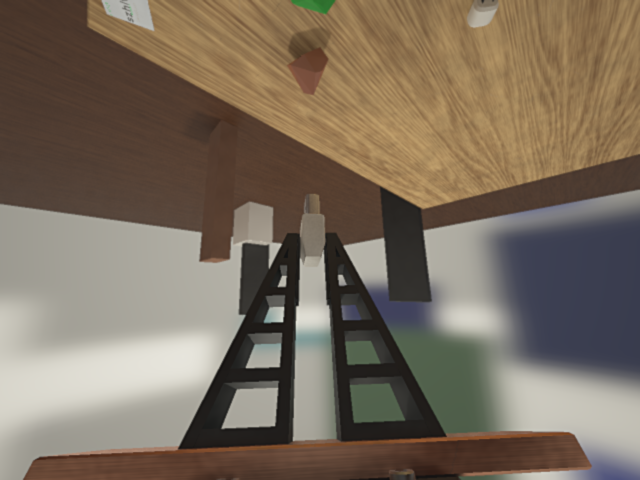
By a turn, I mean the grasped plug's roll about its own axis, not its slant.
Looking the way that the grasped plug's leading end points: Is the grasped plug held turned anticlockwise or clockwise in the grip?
clockwise
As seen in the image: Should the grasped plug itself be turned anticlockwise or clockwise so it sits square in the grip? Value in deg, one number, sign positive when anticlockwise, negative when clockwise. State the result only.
7
